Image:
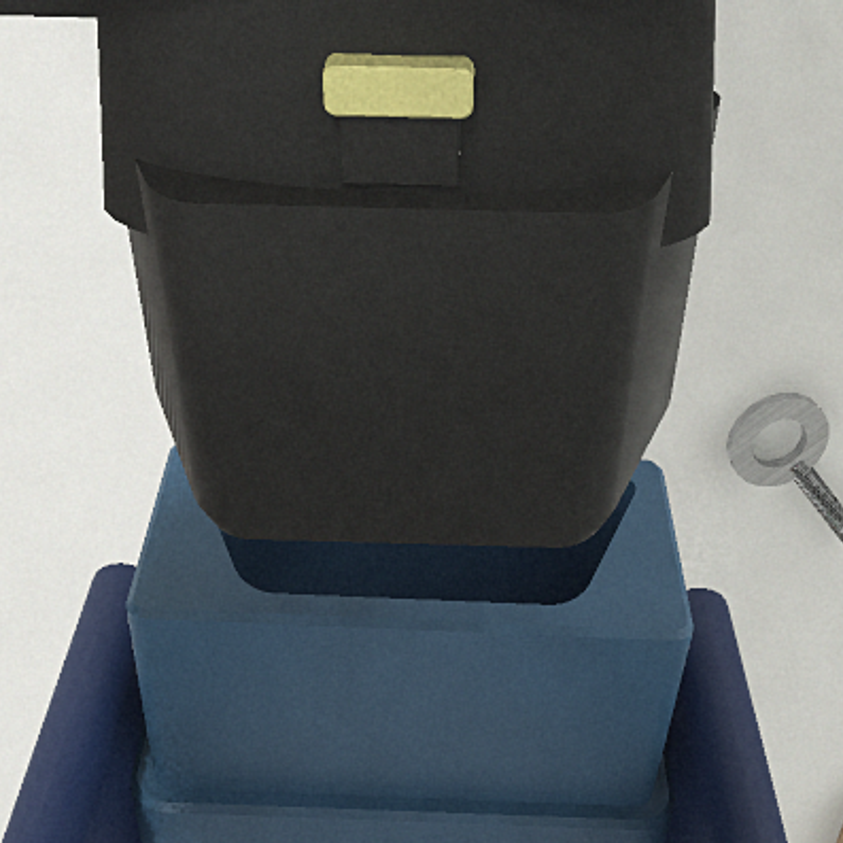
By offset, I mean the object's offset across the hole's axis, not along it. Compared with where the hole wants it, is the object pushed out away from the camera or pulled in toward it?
Pulled in

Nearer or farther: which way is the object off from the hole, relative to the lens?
Nearer

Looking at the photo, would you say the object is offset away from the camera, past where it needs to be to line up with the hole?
No

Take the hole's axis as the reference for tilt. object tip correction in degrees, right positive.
-1.9

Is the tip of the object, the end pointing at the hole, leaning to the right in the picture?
Yes
